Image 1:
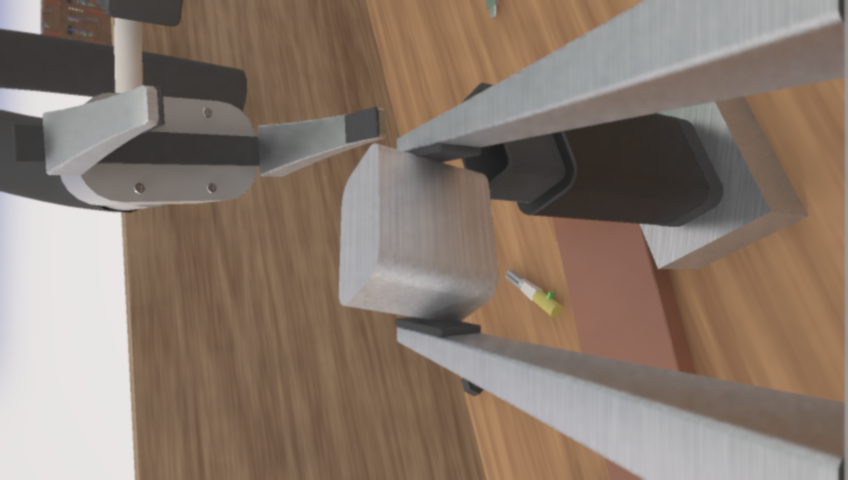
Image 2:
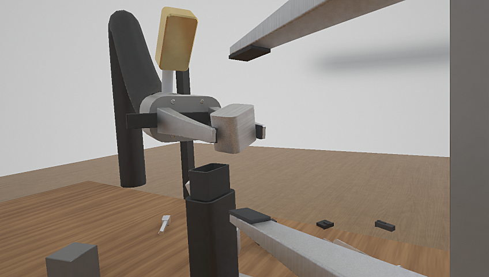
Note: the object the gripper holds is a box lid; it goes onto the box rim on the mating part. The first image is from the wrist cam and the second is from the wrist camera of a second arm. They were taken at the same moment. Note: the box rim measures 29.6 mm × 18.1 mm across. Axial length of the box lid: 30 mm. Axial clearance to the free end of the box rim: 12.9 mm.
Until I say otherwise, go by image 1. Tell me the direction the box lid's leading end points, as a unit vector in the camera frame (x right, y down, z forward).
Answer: [0.89, 0.20, 0.41]
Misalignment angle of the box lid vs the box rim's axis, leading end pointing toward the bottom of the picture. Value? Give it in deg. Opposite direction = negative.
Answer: 8
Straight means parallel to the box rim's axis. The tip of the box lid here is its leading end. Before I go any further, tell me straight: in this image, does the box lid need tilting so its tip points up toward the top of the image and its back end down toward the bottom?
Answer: Yes
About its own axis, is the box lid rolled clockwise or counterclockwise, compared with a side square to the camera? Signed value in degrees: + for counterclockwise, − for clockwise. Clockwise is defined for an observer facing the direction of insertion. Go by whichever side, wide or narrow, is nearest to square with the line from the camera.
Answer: 33
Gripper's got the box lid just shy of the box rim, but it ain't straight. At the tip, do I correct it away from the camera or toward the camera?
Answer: Away
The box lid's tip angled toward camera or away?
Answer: toward
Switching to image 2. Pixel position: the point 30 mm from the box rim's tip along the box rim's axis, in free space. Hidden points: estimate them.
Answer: x=207, y=127
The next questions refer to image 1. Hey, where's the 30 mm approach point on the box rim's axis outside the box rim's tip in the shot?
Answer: x=389, y=125
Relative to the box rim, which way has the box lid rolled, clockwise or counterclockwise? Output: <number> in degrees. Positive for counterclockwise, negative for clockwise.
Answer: 0
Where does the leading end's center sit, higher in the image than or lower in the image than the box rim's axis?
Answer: Lower
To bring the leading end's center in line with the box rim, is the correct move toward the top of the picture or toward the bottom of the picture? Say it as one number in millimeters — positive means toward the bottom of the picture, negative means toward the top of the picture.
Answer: -29
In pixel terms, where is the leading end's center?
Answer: x=468, y=248
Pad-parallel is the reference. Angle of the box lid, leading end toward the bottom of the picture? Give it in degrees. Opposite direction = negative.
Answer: 11
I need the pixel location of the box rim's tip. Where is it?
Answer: x=479, y=140
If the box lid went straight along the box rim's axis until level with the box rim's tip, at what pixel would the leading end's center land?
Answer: x=505, y=249
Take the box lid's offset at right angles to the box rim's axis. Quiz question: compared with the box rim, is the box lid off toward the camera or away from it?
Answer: Toward it
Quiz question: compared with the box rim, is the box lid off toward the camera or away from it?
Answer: Toward it
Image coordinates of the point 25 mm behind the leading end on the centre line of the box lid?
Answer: x=377, y=227
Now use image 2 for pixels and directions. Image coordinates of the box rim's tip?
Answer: x=209, y=167
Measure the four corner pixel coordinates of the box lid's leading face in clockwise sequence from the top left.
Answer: x=211, y=150, x=235, y=135, x=258, y=138, x=237, y=154
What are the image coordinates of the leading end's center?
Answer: x=236, y=144
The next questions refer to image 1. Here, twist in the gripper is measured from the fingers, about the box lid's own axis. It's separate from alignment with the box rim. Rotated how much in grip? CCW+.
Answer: +28°
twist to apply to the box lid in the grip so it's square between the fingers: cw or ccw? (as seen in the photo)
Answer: cw
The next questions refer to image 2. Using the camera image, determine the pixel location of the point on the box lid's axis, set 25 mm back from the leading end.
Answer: x=233, y=115
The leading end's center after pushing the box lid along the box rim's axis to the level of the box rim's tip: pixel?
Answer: x=236, y=159
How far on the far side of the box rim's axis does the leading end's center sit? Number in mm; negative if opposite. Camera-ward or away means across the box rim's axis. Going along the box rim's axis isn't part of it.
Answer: 25
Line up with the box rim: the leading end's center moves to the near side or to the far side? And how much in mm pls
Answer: Near side, 25 mm
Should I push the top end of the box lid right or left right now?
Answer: Right
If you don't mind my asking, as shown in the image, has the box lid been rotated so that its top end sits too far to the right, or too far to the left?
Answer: Its top end sits 4° too far to the left.
